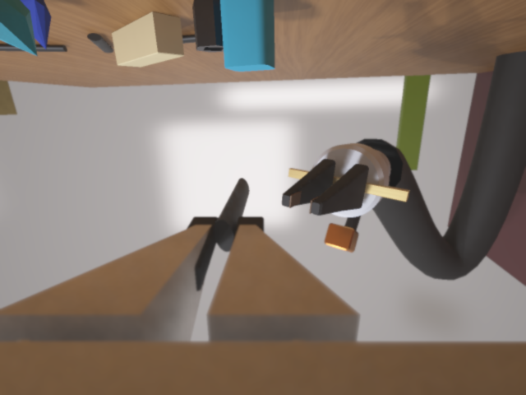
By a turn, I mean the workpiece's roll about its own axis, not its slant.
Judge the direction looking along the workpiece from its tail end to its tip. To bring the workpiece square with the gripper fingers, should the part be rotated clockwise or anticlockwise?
clockwise
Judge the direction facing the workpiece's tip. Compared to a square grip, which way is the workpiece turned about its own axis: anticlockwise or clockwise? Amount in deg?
12° clockwise
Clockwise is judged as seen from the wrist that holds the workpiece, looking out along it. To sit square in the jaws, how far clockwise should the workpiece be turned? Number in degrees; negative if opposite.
12
